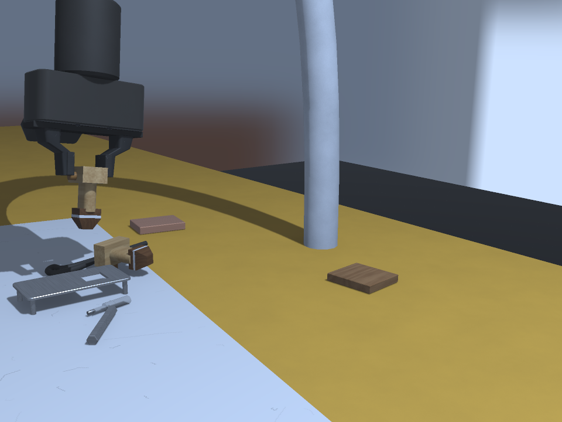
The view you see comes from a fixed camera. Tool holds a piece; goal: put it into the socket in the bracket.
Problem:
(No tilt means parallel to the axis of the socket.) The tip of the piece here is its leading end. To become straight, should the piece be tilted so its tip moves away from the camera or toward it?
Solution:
It should be tilted so its tip moves away from the camera.
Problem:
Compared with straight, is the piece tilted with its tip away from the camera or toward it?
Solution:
It's tilted with its tip toward the camera.
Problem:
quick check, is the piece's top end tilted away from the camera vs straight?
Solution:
yes
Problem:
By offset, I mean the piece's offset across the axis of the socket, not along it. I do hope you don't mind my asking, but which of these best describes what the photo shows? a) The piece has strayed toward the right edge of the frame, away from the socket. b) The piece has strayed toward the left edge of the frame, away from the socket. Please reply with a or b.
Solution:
b
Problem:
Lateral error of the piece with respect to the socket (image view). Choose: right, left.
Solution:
Left
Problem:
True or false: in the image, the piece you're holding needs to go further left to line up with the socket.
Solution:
False
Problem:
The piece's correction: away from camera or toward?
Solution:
Toward the camera.
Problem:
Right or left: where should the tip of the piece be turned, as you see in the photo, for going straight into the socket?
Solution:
right
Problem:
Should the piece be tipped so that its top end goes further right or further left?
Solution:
left
